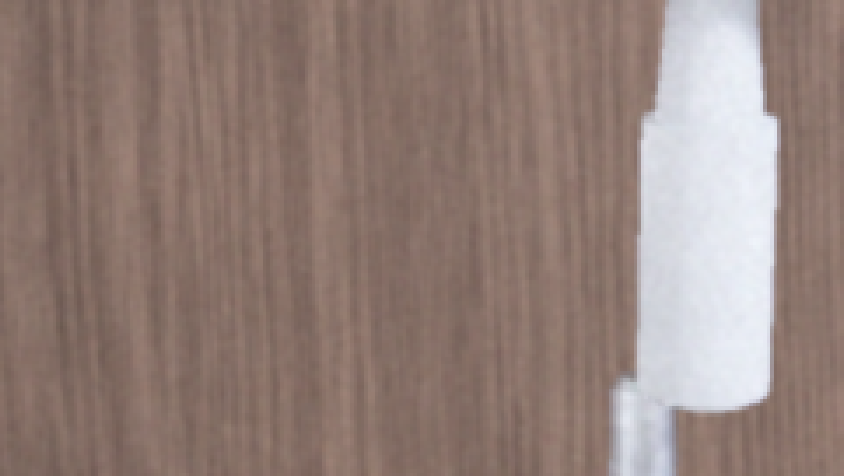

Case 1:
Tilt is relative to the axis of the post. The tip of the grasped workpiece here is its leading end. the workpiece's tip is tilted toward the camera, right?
no

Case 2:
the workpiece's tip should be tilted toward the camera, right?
yes

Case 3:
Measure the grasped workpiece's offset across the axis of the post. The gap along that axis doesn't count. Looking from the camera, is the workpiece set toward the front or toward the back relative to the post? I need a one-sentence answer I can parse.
It is set toward the front.

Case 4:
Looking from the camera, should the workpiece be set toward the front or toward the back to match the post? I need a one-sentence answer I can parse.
It should be set toward the back.

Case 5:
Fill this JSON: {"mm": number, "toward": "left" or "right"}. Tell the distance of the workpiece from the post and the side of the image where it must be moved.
{"mm": 4.3, "toward": "left"}

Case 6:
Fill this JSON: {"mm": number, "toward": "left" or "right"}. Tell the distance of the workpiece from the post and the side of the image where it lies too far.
{"mm": 4.3, "toward": "right"}
